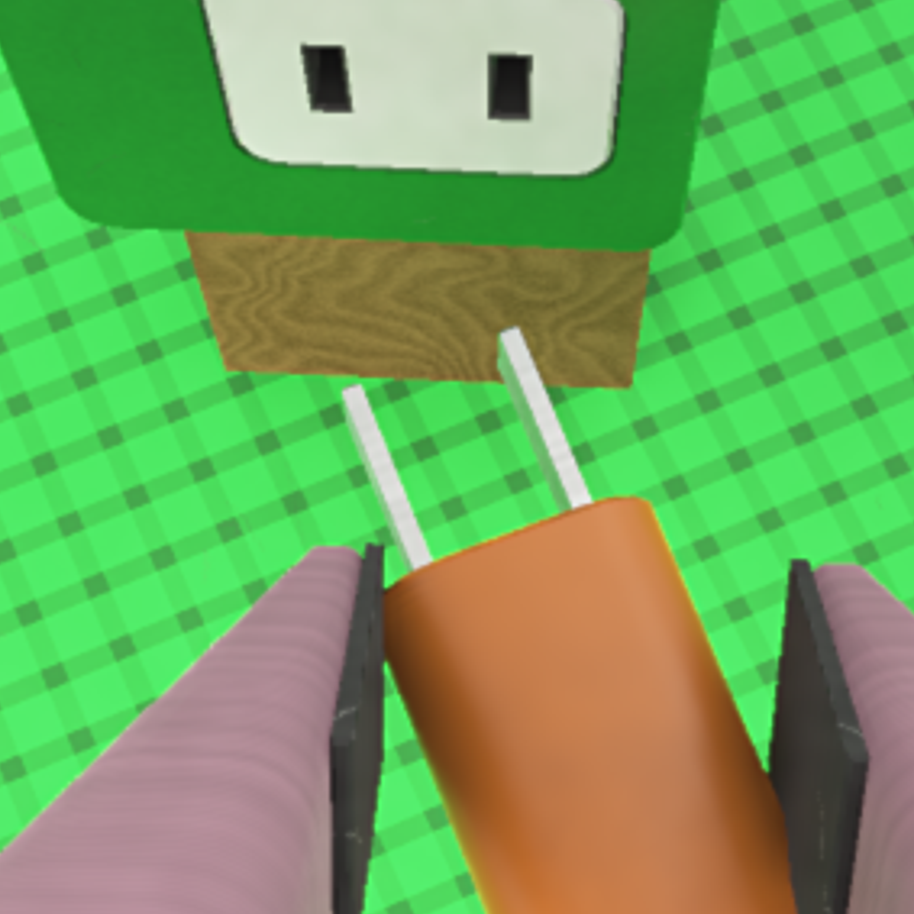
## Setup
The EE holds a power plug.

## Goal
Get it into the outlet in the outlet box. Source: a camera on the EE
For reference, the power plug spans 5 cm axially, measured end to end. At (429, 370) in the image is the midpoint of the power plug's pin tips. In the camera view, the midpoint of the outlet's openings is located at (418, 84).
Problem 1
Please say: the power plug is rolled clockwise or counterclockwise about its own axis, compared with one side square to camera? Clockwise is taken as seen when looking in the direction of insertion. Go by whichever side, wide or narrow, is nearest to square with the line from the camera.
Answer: clockwise

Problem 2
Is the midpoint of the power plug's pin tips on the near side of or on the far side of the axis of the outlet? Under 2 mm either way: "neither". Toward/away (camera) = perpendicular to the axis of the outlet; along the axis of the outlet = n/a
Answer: far side

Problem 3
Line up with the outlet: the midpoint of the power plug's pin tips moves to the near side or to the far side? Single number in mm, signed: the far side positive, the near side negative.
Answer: -18

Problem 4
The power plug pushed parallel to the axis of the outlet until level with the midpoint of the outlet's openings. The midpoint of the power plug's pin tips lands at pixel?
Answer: (438, 218)

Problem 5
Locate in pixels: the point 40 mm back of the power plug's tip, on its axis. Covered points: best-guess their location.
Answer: (627, 850)

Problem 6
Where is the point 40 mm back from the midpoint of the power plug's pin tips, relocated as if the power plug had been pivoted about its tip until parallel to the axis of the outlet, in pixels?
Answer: (396, 882)

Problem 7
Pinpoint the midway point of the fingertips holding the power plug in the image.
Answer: (581, 659)

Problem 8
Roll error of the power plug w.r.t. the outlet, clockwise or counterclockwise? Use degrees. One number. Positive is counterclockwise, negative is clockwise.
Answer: -1

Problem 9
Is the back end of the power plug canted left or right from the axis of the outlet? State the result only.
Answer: right

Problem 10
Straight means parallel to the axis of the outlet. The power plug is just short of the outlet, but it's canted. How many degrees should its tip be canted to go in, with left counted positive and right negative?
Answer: -25°

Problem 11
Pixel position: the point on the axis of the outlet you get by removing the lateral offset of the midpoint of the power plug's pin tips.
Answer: (407, 252)

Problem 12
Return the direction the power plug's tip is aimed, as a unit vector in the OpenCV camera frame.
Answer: [-0.37, -0.91, 0.16]

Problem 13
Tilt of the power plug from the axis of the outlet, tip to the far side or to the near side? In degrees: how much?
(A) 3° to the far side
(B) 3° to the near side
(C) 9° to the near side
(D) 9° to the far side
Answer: B

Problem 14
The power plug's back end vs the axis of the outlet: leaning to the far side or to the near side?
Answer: far side

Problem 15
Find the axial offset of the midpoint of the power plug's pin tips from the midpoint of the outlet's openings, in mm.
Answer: 13 mm
